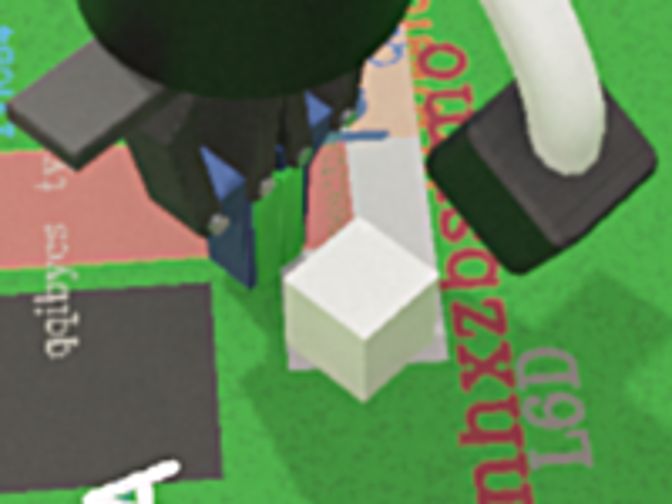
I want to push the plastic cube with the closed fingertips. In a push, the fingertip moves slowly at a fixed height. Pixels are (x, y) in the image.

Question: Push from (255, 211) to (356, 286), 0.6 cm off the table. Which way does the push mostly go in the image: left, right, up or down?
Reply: right

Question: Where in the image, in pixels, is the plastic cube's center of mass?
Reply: (361, 309)

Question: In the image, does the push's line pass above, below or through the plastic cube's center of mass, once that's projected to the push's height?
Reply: Above it

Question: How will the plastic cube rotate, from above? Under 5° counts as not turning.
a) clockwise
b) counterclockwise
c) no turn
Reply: a
